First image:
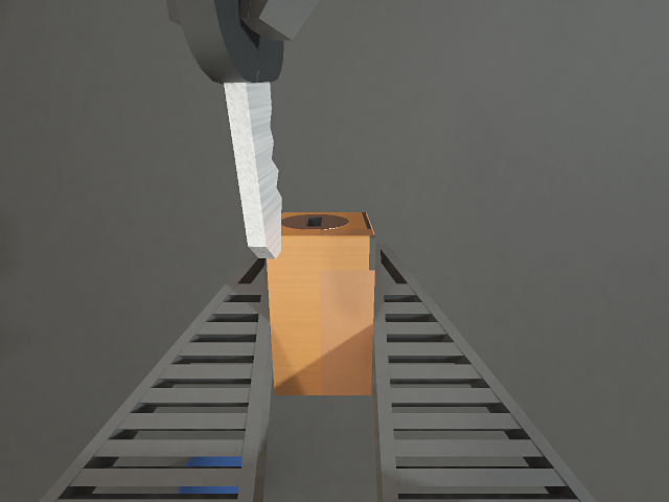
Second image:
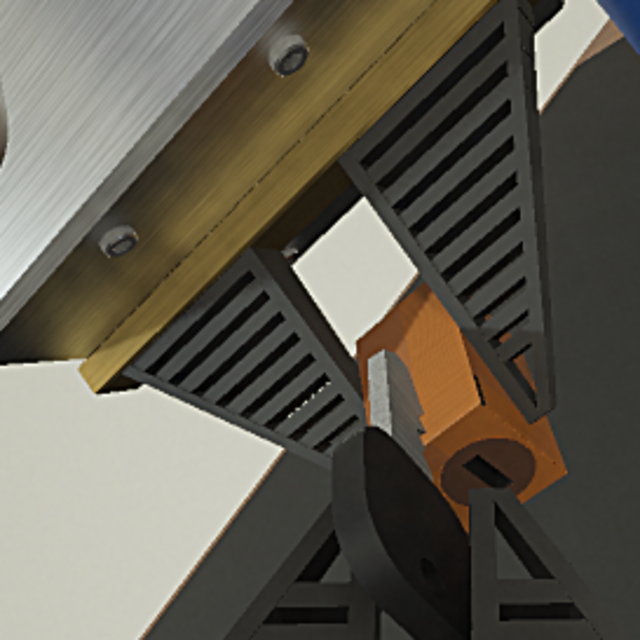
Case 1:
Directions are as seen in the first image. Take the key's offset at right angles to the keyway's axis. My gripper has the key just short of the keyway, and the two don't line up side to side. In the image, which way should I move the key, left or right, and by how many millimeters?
Right, 7.3 mm
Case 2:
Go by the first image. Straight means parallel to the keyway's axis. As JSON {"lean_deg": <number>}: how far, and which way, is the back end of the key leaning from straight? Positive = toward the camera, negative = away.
{"lean_deg": 7}
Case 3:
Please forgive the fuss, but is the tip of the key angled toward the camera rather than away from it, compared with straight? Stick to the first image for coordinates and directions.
No
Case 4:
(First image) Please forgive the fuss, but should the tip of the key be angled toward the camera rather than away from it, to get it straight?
Yes
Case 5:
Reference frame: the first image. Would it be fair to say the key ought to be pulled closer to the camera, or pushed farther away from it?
pushed
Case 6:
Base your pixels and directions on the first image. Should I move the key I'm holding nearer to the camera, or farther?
I should move it farther.
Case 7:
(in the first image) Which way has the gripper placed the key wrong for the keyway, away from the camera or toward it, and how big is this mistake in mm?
Toward the camera, 24.0 mm.
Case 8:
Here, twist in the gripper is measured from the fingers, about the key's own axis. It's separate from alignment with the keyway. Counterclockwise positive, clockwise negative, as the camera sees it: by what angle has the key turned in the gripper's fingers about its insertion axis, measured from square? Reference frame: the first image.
31°
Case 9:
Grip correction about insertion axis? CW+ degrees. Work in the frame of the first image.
+31°
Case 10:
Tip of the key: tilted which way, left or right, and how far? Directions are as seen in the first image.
3° to the right
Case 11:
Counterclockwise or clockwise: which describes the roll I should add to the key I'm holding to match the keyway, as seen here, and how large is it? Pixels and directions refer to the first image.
Counterclockwise, 9°.
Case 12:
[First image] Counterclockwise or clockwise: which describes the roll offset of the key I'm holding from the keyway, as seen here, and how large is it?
Clockwise, 9°.
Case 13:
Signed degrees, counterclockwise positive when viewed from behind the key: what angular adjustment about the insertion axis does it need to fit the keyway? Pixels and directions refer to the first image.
+9
